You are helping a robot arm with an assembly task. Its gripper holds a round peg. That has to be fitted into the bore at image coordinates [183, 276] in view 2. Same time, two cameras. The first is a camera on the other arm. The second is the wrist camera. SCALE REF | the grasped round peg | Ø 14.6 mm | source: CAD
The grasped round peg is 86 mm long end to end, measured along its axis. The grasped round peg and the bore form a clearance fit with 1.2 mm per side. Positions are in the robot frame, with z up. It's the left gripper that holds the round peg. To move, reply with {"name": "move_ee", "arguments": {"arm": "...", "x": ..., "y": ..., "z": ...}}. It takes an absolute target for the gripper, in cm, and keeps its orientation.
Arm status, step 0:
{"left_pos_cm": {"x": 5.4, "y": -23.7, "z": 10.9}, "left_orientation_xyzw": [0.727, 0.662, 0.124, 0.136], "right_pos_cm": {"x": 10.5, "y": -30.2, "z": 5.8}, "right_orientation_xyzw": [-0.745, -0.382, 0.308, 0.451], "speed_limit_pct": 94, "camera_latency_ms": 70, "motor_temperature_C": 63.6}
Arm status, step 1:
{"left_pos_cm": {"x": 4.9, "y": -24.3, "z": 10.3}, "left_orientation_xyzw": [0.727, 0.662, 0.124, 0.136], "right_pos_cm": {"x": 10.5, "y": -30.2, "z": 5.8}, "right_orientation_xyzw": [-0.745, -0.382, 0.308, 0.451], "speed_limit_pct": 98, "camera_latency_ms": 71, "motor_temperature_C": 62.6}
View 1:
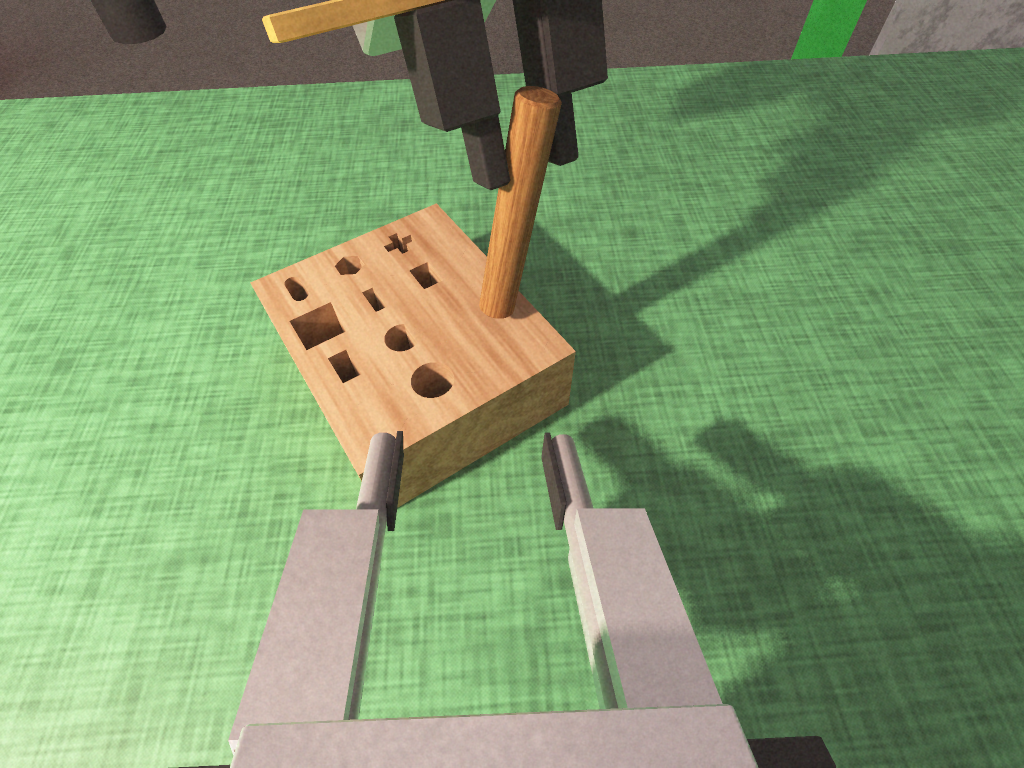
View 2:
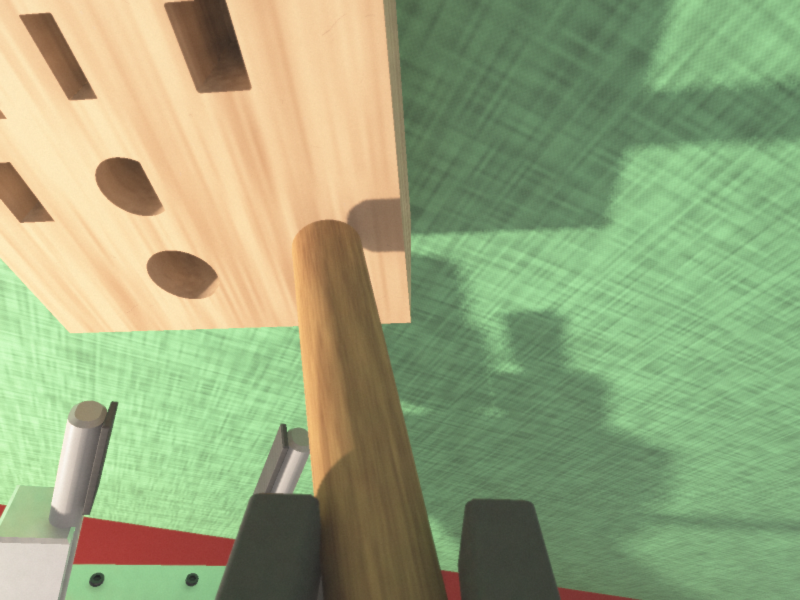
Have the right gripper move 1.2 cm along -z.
{"name": "move_ee", "arguments": {"arm": "right", "x": 10.5, "y": -30.2, "z": 4.6}}
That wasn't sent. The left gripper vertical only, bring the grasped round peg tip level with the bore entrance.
{"name": "move_ee", "arguments": {"arm": "left", "x": 4.9, "y": -24.3, "z": 9.8}}
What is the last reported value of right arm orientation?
[-0.745, -0.382, 0.308, 0.451]
